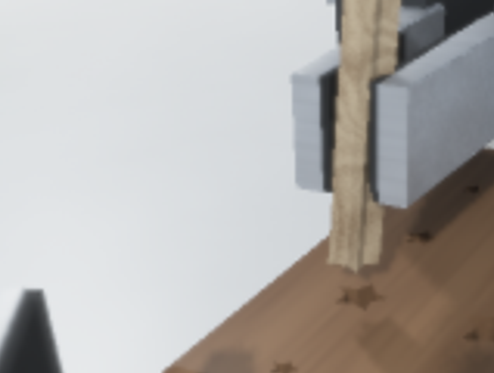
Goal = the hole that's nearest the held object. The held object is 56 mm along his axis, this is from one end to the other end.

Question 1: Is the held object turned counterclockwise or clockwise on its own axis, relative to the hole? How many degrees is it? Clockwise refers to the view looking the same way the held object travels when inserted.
Can't tell exactly from this view: probably between 8 deg clockwise and 21 deg counterclockwise. I'd look again from closer, or from another side.
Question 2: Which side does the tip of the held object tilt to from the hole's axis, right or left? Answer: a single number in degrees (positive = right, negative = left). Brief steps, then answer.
Tip at (352, 261)
50 mm back along its center line: (369, 12)
If it were straight, that would be at (346, 9)
The difference has a component of 23.2 px right
At about 5.71 px/mm, that's 23.2 / 5.71 = 4.1 mm
Its top leans asin(4.1 / 50) = 5° that way, so its tip points left
Answer: -5
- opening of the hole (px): (360, 296)
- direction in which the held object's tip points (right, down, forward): [-0.03, 0.89, 0.46]
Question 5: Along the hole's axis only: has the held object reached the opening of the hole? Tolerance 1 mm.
no
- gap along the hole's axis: 8.2 mm
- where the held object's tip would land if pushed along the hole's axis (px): (353, 298)
